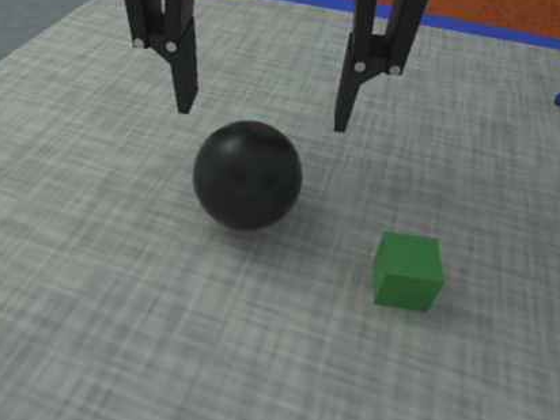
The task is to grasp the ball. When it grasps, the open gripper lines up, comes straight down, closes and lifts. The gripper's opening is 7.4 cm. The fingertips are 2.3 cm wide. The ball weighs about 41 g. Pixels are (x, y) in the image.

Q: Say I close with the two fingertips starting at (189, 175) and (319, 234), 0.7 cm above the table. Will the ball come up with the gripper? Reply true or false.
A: true
